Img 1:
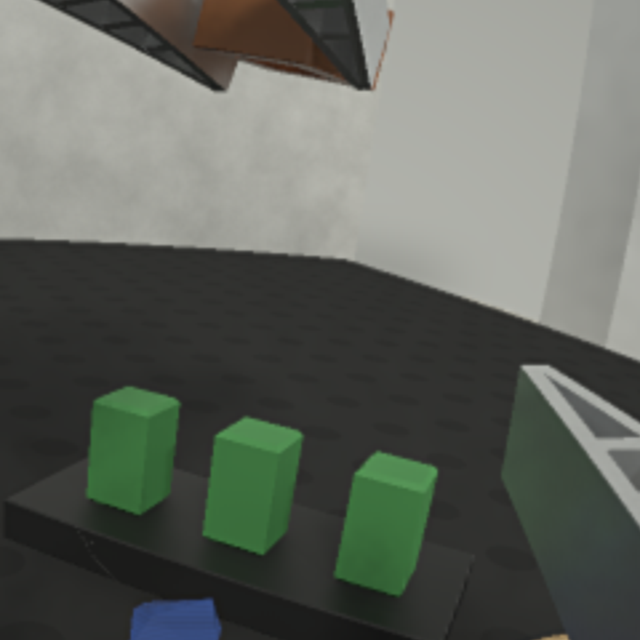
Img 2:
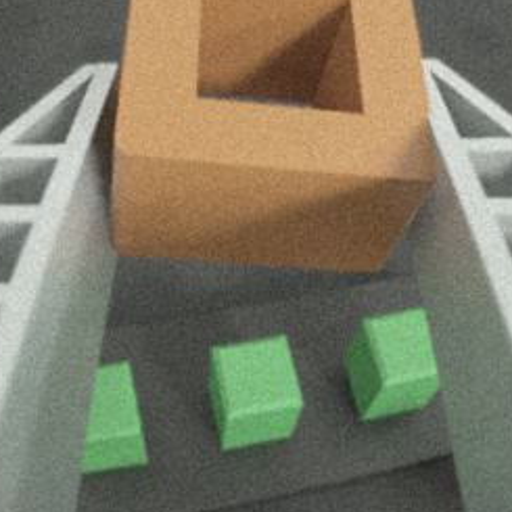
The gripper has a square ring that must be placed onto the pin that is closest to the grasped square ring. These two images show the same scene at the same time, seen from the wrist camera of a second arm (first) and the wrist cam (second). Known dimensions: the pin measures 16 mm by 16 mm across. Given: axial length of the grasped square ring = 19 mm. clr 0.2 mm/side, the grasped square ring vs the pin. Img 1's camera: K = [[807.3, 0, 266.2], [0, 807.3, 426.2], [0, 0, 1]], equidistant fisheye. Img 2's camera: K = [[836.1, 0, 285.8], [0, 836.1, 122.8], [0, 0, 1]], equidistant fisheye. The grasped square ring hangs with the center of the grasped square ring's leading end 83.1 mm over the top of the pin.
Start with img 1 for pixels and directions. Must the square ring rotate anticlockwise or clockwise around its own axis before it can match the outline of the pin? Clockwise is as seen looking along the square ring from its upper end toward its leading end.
Anticlockwise

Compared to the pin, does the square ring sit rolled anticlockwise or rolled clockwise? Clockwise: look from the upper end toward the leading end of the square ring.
Clockwise

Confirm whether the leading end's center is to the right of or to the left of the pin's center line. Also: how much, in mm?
Left, 6.2 mm

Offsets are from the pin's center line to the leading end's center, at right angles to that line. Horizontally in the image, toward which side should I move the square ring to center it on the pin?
The right.

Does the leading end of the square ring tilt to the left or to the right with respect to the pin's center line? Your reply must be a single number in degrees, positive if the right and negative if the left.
-5

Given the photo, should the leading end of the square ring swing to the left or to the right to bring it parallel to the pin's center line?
Right

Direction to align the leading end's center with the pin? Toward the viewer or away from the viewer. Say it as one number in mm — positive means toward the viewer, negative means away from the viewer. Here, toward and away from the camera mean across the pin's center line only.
2.6

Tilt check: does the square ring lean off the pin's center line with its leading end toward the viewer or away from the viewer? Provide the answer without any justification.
Away

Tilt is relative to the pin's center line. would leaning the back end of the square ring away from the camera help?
yes
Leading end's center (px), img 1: (285, 68)
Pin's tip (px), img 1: (260, 430)
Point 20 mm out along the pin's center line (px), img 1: (272, 348)
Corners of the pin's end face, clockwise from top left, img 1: (222, 430), (246, 417), (297, 430), (276, 445)
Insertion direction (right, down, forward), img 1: [-0.14, 0.94, 0.32]
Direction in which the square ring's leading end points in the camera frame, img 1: [-0.23, 0.91, 0.35]
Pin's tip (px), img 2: (256, 374)
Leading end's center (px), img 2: (248, 151)
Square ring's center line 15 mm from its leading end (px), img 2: (271, 69)
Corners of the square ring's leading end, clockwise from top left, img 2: (130, 42), (361, 67), (383, 273), (108, 254)
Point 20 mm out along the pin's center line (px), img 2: (263, 338)
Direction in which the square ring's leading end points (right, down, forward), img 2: [-0.20, 0.60, 0.78]
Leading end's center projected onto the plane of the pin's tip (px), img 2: (224, 379)
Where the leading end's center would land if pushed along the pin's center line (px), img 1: (235, 423)
